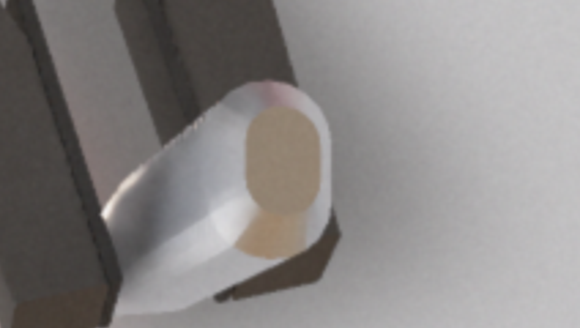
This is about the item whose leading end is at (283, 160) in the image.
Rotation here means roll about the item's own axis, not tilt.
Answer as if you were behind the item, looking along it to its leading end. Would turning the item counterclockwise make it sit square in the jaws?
no

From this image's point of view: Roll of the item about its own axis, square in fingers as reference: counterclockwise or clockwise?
clockwise

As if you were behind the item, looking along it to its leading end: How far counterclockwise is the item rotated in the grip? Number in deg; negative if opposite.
15
